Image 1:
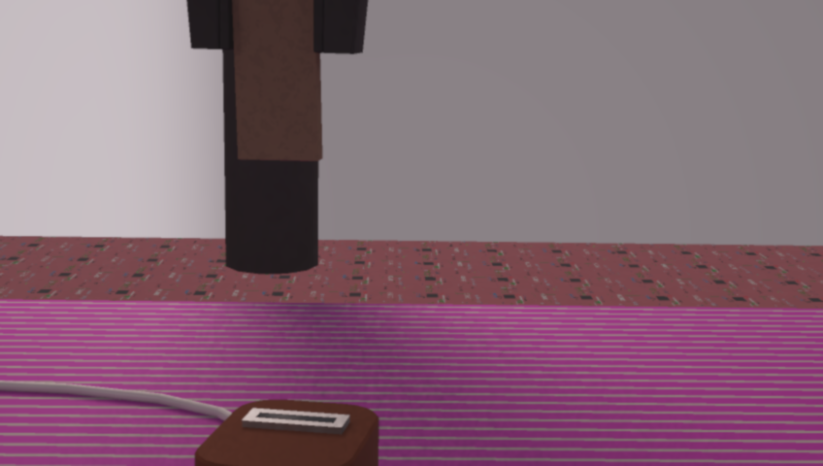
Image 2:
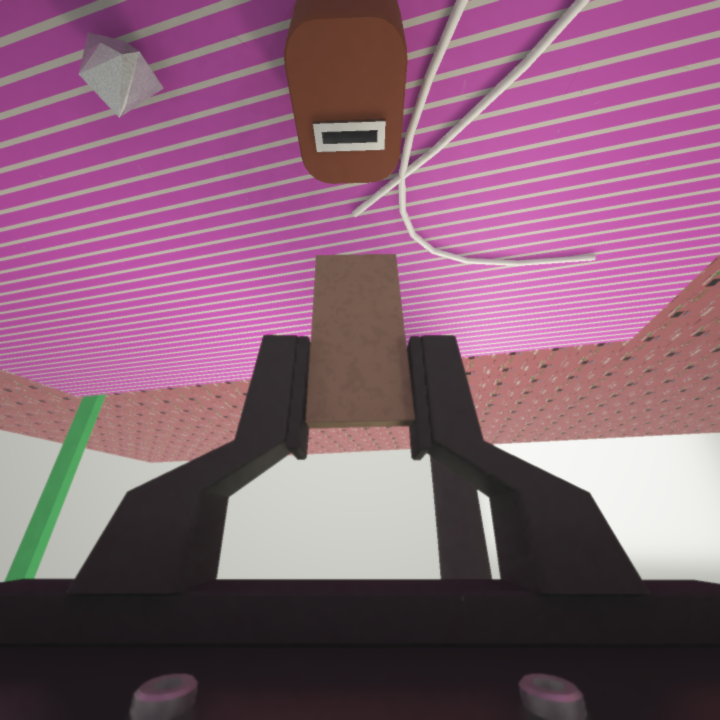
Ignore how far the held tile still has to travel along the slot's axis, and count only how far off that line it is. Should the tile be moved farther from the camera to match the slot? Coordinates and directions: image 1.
Yes
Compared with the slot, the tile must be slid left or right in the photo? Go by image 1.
Right
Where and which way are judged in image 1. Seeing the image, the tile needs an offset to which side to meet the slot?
The right
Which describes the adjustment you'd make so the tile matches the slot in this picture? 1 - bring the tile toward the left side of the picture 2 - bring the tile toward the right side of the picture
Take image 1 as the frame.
2
